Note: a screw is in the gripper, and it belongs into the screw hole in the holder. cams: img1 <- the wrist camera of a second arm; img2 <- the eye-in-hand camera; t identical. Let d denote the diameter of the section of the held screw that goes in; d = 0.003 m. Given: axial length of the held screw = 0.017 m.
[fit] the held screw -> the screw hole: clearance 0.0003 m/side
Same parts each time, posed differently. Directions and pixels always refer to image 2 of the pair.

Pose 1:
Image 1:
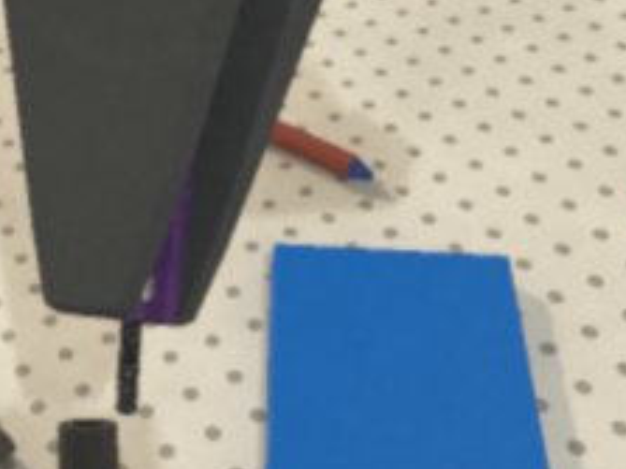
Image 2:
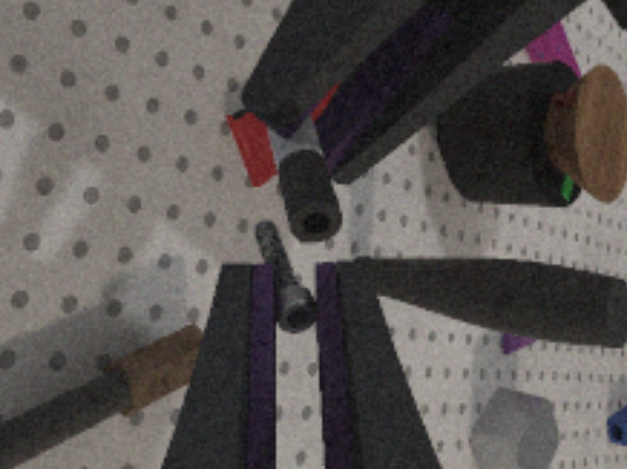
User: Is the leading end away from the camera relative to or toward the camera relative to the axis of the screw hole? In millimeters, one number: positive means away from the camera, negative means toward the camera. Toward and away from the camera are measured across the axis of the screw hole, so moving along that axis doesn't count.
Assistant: -1.5
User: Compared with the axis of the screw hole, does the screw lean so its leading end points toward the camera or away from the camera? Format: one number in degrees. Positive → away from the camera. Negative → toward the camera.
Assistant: 7.7
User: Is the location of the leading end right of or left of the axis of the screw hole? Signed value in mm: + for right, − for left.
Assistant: -6.6
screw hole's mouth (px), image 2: (316, 223)
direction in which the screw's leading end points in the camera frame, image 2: [-0.22, -0.41, 0.88]
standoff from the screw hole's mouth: 0.4 mm

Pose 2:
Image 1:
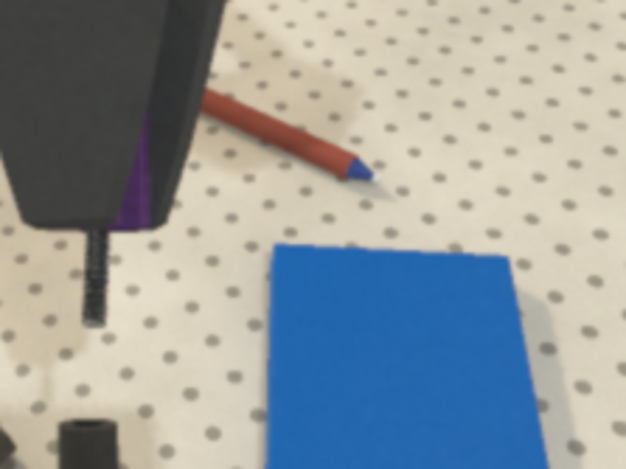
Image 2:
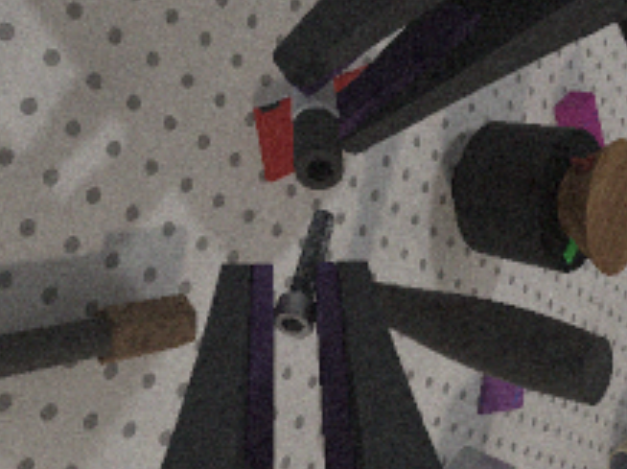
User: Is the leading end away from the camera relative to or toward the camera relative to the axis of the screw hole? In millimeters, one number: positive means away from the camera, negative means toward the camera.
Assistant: -1.1
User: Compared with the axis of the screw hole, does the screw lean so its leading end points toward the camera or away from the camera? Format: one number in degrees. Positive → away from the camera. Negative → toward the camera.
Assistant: -3.6
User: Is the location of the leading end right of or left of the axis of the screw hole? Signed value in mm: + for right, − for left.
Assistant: 0.2
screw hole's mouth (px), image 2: (319, 170)
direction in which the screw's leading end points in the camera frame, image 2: [0.27, -0.57, 0.78]
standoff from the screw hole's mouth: 11.1 mm

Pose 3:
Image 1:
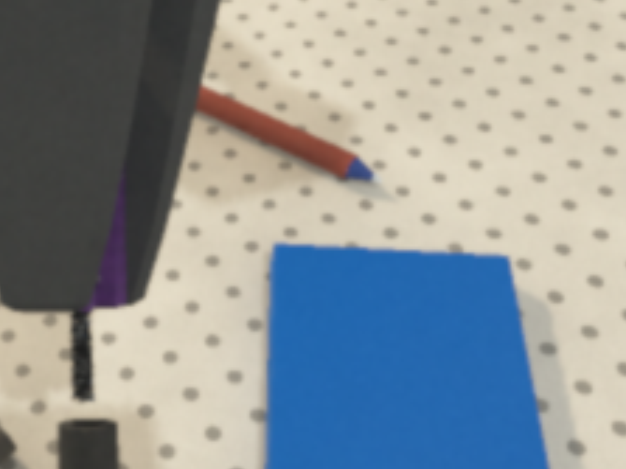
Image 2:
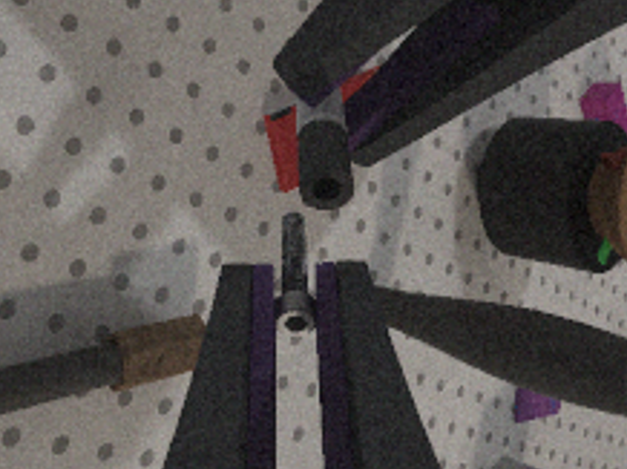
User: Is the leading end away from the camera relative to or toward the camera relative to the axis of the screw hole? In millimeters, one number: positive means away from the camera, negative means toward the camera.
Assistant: 3.2
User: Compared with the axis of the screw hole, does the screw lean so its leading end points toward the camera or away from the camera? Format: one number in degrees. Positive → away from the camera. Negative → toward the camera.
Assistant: -0.9
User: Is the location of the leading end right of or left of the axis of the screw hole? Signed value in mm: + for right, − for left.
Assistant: -4.4
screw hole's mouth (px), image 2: (326, 189)
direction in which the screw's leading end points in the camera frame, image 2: [0.02, -0.53, 0.85]
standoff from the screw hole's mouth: 1.7 mm
